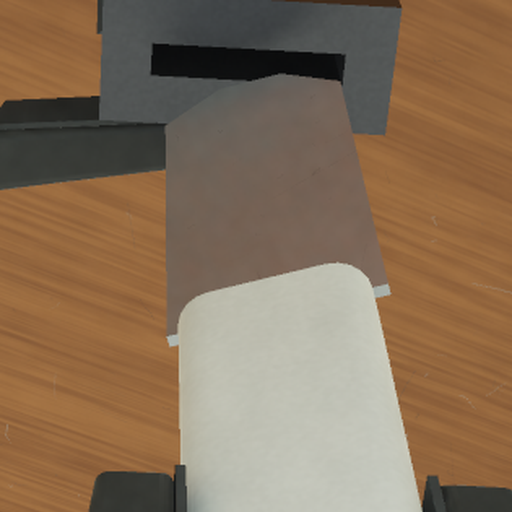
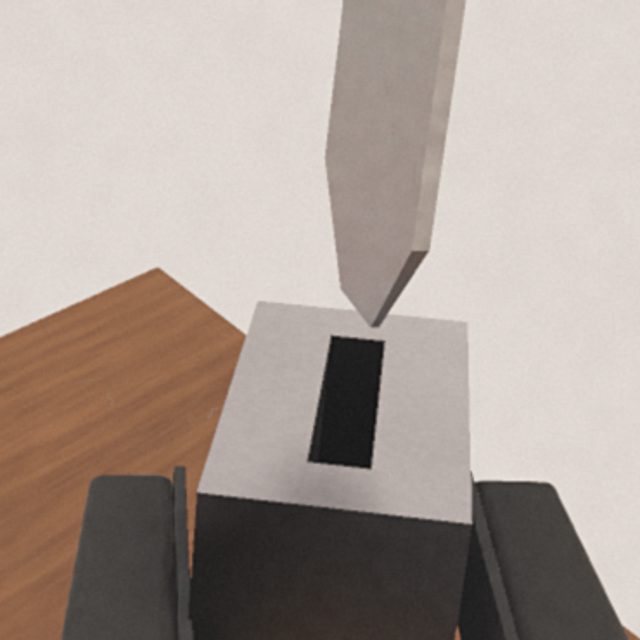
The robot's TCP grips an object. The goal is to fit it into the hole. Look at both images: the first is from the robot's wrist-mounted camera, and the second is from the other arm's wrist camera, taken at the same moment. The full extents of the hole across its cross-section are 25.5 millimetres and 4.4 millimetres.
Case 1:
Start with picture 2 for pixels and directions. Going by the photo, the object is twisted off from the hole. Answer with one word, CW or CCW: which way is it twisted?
CCW
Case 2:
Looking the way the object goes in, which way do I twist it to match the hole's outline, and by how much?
Clockwise, 18°
